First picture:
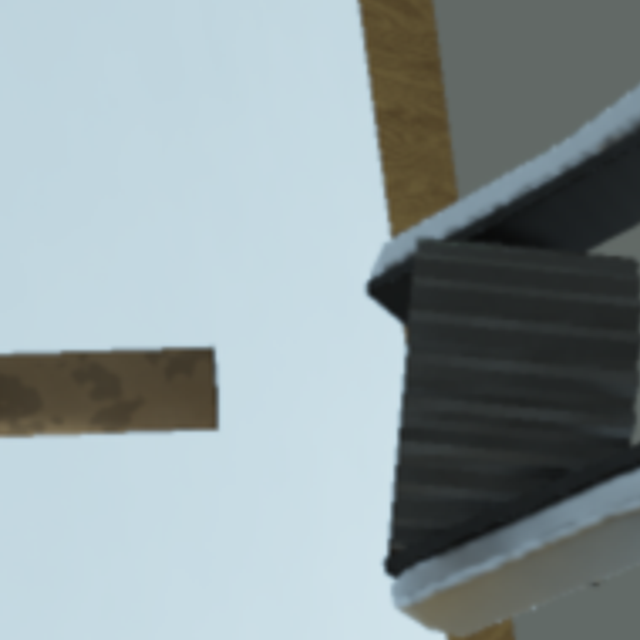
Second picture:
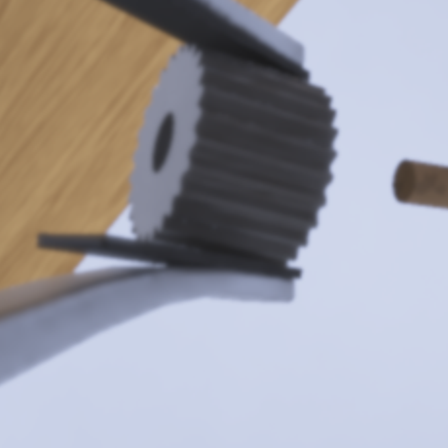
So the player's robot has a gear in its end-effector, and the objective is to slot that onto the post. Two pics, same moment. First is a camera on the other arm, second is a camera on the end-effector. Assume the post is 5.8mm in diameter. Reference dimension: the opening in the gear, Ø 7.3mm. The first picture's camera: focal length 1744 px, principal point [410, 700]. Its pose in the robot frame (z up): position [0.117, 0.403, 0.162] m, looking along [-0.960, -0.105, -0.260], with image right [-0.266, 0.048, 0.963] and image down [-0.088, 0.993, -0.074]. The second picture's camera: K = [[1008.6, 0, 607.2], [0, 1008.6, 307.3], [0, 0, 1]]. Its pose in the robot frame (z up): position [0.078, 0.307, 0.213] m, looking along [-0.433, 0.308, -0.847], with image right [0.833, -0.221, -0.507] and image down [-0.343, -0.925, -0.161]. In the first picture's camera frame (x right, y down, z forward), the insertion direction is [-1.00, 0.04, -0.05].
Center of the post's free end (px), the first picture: [215, 388]
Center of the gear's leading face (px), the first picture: [401, 403]
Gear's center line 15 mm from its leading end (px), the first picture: [606, 423]
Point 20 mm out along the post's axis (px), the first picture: [500, 378]
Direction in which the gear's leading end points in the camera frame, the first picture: [-1.00, -0.09, -0.02]
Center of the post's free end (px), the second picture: [403, 181]
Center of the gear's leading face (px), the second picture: [293, 178]
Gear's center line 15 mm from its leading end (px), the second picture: [168, 143]
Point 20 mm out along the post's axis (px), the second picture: [252, 158]
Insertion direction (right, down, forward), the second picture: [0.74, 0.05, 0.67]
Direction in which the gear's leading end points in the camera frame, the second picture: [0.75, 0.18, 0.63]
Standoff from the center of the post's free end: 13.1 mm
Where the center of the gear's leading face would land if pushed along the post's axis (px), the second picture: [387, 191]
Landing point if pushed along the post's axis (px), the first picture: [220, 410]
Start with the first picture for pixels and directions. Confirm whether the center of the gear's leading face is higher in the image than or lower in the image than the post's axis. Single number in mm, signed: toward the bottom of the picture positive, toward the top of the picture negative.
1.5
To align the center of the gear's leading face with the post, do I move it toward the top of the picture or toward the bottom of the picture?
Up
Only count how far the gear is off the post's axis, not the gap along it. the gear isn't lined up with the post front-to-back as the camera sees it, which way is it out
back, away from the camera
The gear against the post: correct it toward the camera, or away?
toward the camera
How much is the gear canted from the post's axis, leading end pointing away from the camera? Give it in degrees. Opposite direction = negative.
3.0
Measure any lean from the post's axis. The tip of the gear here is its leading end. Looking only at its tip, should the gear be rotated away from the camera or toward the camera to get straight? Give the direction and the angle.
Toward the camera, 3.0°
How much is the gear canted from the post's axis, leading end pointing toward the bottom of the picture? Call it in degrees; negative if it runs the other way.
-7.5
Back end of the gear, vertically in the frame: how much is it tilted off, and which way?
7.5°, down
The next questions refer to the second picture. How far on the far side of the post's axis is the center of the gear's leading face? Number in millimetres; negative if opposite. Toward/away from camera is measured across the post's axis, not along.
3.6
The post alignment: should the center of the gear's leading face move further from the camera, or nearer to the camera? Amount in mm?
Nearer, 3.6 mm
